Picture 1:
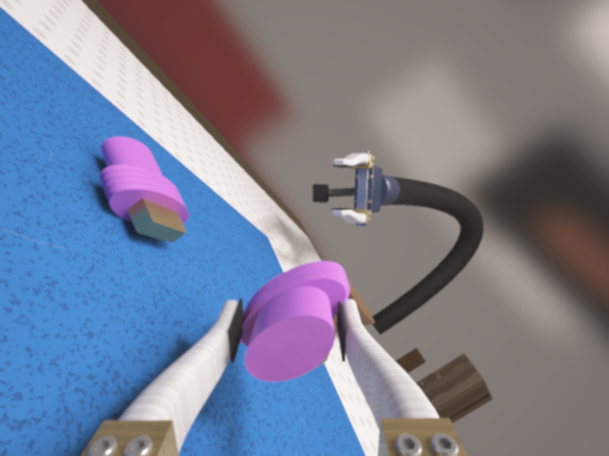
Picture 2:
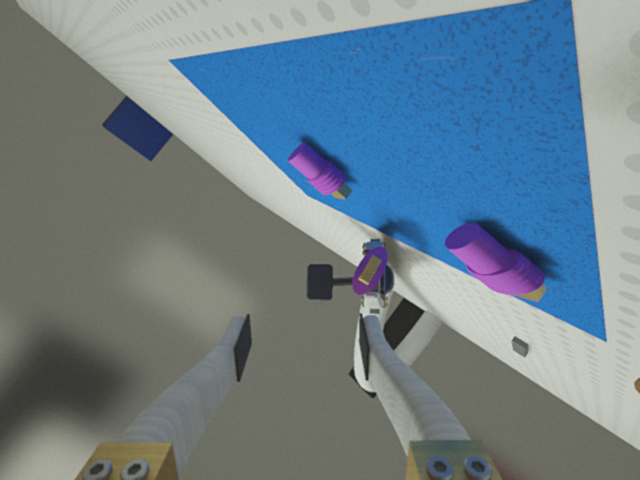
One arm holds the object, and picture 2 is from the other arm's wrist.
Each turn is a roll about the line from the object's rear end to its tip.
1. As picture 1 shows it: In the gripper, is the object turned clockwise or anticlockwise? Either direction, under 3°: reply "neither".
anticlockwise
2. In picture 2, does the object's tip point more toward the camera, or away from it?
toward
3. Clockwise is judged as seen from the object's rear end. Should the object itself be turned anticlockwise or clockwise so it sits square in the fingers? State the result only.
clockwise
